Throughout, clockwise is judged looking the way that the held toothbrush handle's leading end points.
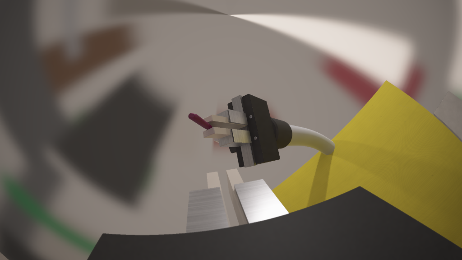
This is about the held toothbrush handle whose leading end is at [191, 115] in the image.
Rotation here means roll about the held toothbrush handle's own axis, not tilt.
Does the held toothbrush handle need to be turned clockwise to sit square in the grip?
Yes
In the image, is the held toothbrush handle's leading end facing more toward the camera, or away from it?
Toward
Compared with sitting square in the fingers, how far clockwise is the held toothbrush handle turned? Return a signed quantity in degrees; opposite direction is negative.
-25
